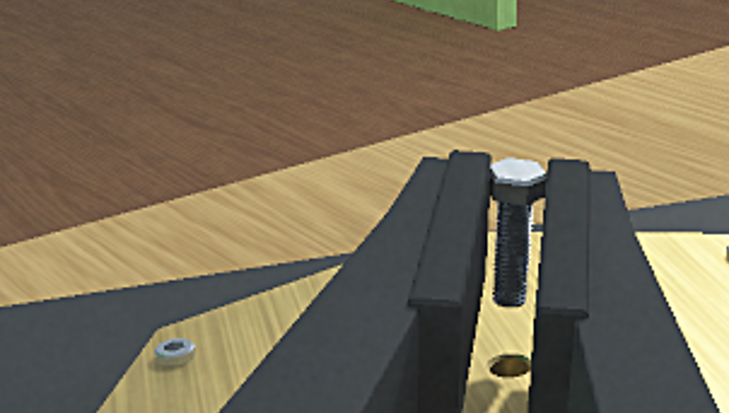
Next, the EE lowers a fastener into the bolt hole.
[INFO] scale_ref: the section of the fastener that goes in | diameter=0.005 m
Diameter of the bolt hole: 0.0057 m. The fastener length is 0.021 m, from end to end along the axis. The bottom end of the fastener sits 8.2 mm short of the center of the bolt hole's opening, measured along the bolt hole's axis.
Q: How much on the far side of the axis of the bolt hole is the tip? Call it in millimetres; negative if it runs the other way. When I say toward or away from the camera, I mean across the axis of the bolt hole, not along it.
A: 4

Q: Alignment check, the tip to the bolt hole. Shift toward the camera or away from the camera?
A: toward
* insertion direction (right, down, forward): [-0.02, 0.92, 0.40]
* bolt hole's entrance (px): (509, 365)
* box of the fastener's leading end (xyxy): [492, 292, 526, 308]
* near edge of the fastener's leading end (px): (509, 309)
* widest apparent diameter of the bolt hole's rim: 40 px
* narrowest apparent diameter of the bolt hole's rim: 20 px
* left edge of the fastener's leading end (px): (492, 299)
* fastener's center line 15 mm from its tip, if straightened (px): (506, 203)
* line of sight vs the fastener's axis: 60°
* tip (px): (509, 300)
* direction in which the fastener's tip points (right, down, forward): [-0.10, 0.89, 0.44]
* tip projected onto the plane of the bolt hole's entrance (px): (510, 350)

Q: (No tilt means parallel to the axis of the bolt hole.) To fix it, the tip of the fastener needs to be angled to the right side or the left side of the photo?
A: It needs to be angled to the right side.
